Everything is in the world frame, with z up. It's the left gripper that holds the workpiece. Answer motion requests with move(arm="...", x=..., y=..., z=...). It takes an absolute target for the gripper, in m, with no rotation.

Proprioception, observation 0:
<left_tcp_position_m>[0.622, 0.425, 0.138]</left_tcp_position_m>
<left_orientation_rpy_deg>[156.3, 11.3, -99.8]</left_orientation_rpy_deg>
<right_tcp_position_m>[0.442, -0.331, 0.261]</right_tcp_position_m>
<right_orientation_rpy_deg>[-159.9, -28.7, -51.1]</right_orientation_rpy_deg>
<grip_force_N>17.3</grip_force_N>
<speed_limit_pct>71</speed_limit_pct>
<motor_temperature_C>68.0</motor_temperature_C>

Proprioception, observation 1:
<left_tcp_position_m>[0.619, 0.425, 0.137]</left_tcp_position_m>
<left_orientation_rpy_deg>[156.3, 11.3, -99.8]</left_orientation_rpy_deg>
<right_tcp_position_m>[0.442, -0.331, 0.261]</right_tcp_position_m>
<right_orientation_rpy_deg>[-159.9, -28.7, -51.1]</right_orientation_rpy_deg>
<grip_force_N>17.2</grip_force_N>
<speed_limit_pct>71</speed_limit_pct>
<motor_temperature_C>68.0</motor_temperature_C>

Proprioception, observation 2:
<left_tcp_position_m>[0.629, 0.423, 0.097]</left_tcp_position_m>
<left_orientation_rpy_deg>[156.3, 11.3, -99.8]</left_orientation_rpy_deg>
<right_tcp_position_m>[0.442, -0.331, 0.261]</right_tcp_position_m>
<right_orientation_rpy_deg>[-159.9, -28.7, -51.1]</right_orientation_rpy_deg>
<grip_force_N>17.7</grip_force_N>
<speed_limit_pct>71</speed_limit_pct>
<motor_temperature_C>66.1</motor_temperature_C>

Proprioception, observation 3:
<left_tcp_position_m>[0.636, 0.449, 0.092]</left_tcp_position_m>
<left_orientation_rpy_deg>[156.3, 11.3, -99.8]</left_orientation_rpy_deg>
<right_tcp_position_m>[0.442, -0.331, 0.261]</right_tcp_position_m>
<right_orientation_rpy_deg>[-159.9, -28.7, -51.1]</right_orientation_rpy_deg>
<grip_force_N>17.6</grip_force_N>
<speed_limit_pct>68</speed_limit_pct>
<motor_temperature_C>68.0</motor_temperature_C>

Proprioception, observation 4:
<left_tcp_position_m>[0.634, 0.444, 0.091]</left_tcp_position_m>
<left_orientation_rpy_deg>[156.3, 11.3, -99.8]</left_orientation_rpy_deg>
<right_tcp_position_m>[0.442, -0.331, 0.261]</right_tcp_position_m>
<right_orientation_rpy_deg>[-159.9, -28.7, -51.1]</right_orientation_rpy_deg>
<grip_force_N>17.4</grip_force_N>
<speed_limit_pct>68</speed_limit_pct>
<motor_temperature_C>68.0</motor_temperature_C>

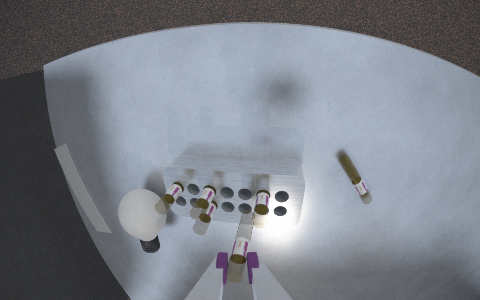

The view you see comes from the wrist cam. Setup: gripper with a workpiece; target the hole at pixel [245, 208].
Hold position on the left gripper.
move(arm="left", x=0.634, y=0.444, z=0.091)
